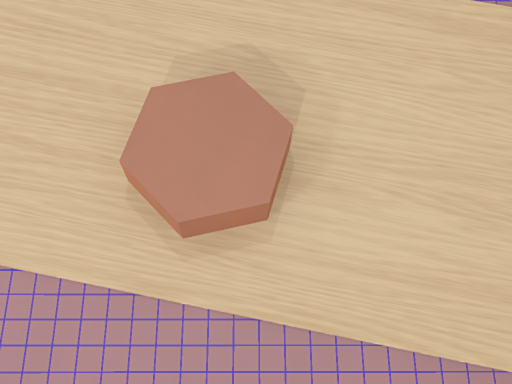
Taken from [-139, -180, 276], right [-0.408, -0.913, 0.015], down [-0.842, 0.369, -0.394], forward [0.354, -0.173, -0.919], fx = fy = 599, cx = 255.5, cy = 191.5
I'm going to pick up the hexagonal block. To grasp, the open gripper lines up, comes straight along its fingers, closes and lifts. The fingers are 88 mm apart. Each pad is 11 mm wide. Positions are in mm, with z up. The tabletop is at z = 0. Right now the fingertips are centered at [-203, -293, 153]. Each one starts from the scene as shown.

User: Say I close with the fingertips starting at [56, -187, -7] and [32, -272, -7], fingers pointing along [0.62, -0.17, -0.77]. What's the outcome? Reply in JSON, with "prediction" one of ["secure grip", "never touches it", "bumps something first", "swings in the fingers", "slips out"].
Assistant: {"prediction": "bumps something first"}

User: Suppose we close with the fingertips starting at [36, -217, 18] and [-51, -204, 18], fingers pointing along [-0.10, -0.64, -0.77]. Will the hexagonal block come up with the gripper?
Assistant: Yes

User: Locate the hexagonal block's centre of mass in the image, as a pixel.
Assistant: [208, 153]
